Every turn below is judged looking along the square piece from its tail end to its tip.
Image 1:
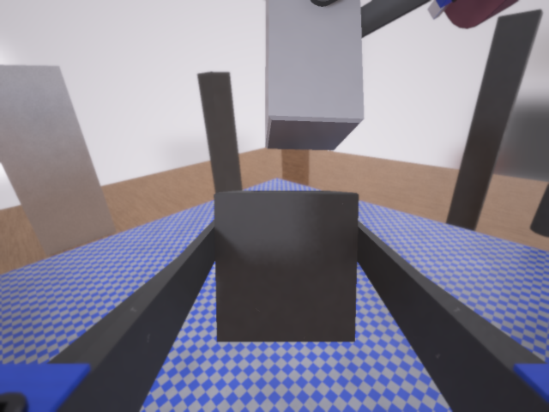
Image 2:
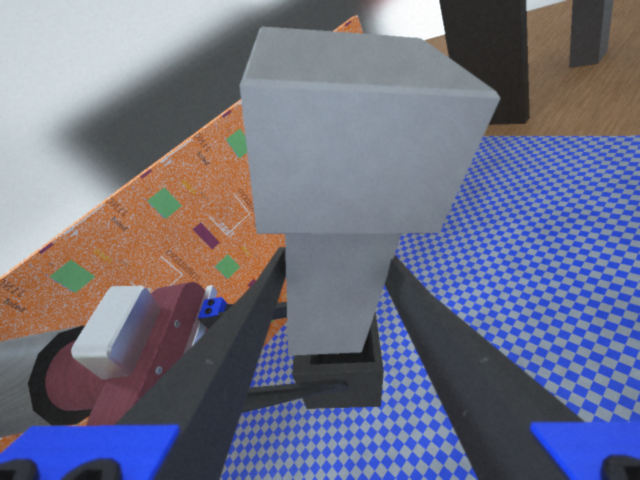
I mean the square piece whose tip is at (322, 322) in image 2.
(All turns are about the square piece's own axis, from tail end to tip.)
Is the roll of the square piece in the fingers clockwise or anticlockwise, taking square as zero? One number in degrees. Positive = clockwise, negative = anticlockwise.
-4
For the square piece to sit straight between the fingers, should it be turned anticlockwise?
No
